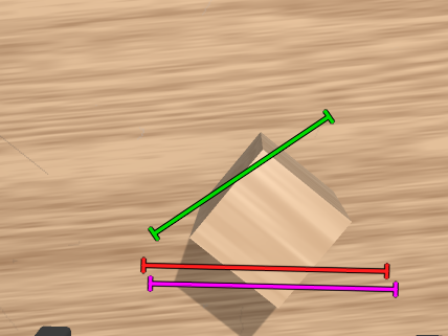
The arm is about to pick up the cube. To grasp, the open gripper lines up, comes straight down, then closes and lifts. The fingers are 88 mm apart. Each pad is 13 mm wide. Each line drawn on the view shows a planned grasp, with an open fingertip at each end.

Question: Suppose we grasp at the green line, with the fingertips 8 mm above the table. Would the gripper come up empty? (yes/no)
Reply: no
